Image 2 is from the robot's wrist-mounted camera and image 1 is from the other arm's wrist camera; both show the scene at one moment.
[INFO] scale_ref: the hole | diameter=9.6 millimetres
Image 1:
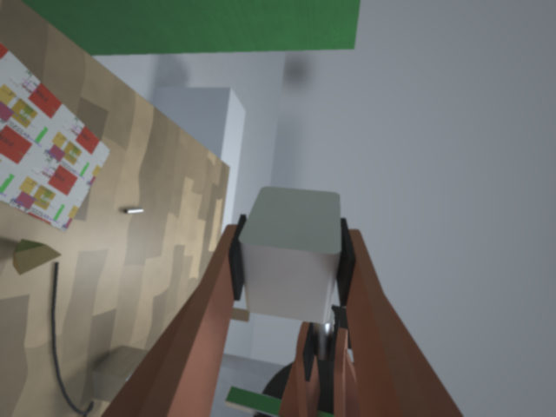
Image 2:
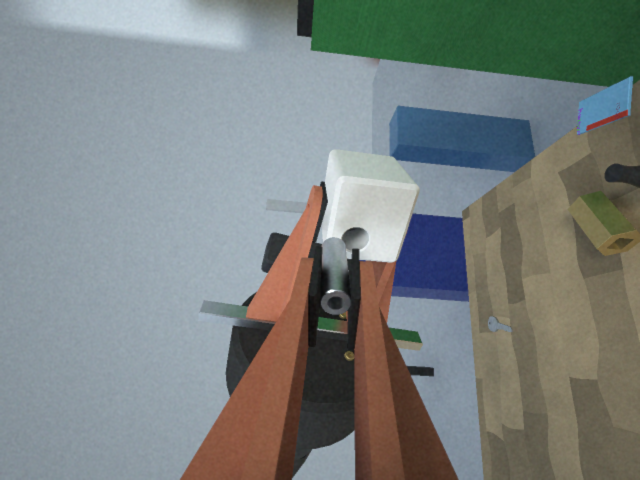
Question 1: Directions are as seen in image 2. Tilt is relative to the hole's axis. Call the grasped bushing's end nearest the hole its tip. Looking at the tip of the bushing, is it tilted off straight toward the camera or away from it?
Away

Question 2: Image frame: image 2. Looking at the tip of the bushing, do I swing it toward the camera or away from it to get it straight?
Toward
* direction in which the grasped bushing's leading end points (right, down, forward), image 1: [-0.09, -0.80, -0.59]
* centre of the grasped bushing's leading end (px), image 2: [333, 247]
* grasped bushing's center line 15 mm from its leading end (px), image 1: [323, 336]
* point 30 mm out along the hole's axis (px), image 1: [297, 345]
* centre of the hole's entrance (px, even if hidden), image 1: [300, 299]
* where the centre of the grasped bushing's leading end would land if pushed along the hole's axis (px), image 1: [325, 299]
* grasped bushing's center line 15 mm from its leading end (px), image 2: [334, 274]

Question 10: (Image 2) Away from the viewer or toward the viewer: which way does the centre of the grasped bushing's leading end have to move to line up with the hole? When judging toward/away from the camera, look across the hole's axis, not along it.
away

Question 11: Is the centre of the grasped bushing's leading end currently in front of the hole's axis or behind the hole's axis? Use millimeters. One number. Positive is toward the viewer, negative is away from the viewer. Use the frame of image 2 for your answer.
4.6

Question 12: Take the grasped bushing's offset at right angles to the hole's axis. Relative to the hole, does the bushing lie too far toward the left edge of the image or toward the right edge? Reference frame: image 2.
It lies too far toward the left edge.

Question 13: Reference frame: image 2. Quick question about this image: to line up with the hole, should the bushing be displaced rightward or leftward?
It should be displaced rightward.

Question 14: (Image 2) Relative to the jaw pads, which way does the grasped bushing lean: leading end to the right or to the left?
left
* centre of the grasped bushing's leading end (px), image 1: [323, 314]
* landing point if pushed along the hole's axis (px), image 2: [331, 233]
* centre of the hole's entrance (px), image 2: [355, 240]
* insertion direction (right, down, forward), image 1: [0.00, -0.82, -0.57]
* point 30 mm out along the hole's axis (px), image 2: [372, 298]
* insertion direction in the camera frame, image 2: [-0.05, -0.52, 0.85]

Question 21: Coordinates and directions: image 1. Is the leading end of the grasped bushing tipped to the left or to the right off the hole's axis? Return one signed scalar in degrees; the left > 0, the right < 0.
4.3

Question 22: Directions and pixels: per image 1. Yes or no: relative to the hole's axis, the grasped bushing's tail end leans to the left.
no
